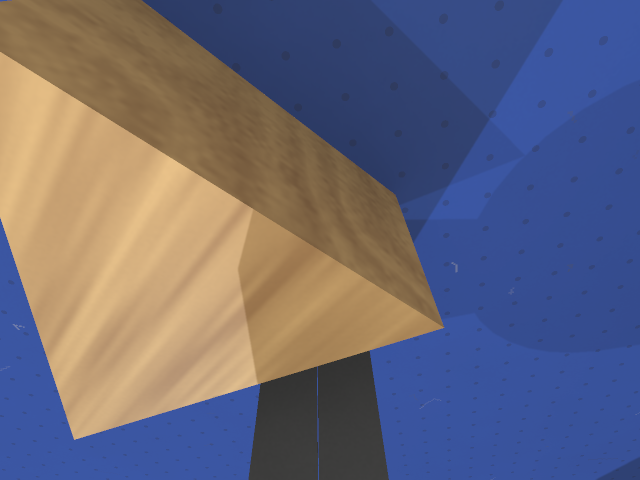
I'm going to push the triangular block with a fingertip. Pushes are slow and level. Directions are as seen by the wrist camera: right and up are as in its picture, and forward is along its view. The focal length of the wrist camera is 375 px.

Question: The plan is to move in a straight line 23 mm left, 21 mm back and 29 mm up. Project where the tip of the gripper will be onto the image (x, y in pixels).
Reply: (209, 249)

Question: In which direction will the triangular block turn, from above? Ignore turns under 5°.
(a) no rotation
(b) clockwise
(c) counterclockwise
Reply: b

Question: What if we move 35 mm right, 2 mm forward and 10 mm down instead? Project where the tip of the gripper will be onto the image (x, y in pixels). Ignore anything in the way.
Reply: (441, 388)

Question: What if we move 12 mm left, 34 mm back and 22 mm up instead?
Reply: (249, 289)

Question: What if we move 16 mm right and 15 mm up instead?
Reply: (375, 296)

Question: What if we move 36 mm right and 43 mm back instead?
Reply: (543, 435)

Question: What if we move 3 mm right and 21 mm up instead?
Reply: (327, 276)
